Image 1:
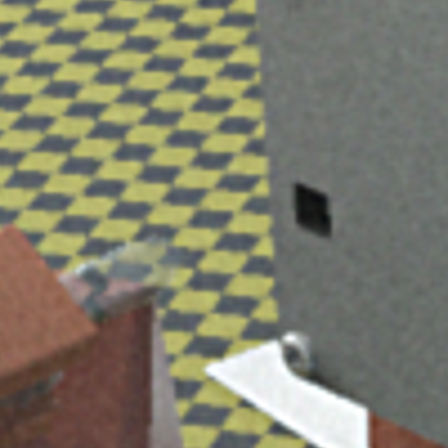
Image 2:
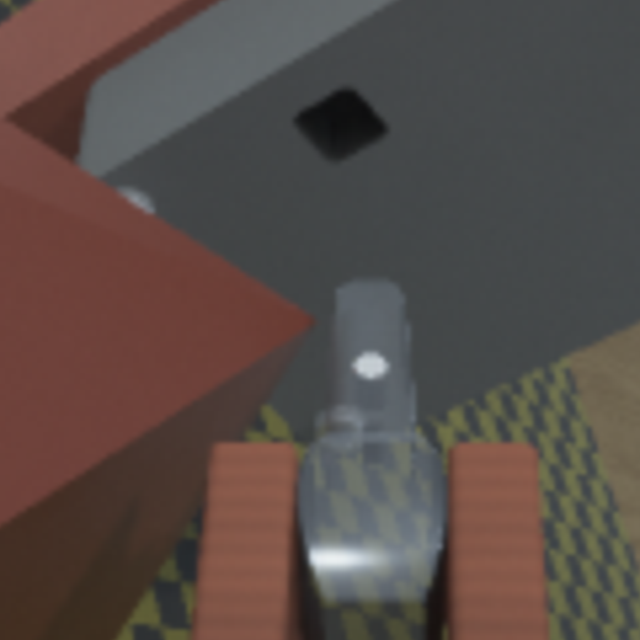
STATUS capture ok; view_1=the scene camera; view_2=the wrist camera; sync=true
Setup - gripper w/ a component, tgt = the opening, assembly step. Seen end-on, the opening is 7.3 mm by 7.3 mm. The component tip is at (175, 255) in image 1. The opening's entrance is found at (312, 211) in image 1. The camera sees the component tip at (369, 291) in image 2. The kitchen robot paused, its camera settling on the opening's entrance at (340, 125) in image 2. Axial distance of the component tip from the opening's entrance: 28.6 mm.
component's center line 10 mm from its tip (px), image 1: (126, 278)
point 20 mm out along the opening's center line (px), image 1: (219, 256)
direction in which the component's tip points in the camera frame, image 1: [0.65, -0.43, 0.63]
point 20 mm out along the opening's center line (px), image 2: (340, 248)
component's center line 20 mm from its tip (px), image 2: (371, 444)
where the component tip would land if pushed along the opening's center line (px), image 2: (366, 109)
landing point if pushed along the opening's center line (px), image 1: (310, 190)
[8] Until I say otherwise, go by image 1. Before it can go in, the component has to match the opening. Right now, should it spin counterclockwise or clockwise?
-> counterclockwise
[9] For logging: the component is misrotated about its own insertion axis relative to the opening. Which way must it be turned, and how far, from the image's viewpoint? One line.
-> counterclockwise 34 degrees
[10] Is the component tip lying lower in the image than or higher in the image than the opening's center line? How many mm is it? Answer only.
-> 2.9 mm higher
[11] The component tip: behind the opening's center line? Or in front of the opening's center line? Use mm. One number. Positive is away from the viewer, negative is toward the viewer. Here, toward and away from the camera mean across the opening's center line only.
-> -1.8
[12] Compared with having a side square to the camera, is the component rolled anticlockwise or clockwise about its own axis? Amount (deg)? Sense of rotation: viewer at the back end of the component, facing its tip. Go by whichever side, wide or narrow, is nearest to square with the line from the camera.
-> Hard to tell from this view: probably between 11 degrees clockwise and 31 degrees anticlockwise. A closer look or another angle would help.
